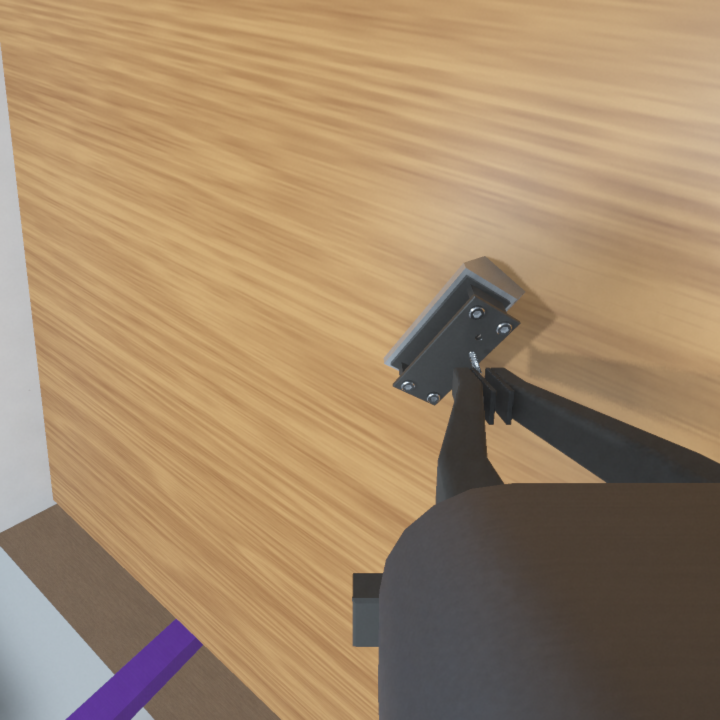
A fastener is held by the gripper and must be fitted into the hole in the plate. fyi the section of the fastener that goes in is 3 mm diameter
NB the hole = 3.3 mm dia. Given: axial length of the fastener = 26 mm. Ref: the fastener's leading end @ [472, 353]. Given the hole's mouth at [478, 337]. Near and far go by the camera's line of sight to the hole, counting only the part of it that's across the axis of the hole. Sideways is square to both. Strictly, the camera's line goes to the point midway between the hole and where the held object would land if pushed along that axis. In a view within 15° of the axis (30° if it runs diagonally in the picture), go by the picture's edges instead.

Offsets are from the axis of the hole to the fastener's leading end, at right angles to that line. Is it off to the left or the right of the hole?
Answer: left
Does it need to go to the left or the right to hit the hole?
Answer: right
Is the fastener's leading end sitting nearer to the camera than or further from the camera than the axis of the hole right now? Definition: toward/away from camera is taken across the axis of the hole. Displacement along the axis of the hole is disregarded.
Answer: further
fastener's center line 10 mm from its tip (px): [476, 368]
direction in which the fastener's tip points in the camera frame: [0.01, -0.64, 0.77]
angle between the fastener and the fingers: 25°
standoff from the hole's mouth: 0.0076 m
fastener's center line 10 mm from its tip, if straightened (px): [476, 368]
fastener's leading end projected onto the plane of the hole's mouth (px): [468, 343]
